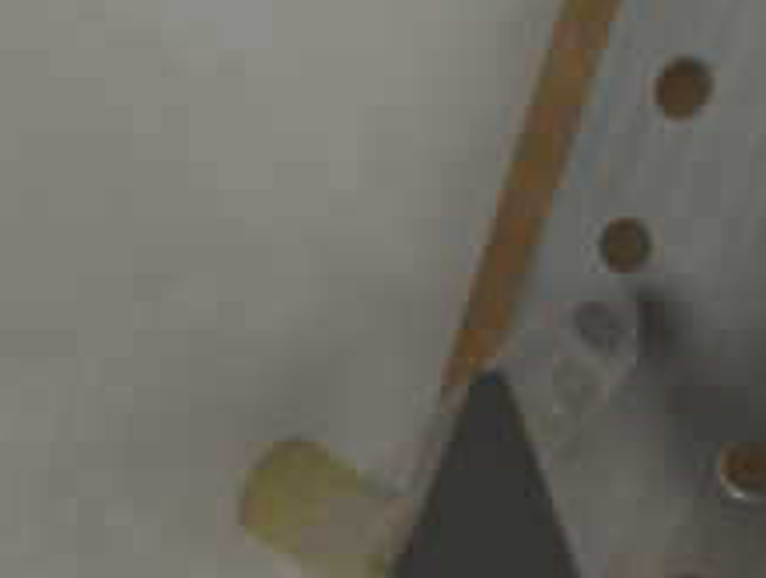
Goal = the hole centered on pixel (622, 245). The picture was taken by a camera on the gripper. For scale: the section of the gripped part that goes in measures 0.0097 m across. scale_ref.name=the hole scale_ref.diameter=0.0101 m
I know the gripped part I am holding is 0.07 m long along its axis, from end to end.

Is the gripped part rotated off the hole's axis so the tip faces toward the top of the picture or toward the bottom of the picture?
up
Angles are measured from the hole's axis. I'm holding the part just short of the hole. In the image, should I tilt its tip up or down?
Down
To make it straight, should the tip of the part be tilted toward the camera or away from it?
The tip should be tilted 14° away from the camera.
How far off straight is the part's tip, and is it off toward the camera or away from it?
14°, toward the camera
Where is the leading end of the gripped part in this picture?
[614, 312]
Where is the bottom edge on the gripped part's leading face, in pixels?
[621, 335]
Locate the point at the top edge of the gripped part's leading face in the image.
[606, 289]
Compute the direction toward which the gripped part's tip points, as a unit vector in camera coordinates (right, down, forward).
[0.56, -0.50, 0.66]
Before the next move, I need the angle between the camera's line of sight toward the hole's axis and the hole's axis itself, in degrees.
17 degrees
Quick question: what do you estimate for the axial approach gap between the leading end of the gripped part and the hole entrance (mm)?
10.1 mm
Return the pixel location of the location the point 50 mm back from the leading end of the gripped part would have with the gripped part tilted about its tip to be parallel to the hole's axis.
[485, 341]
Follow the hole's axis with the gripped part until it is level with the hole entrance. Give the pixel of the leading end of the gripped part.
[630, 308]
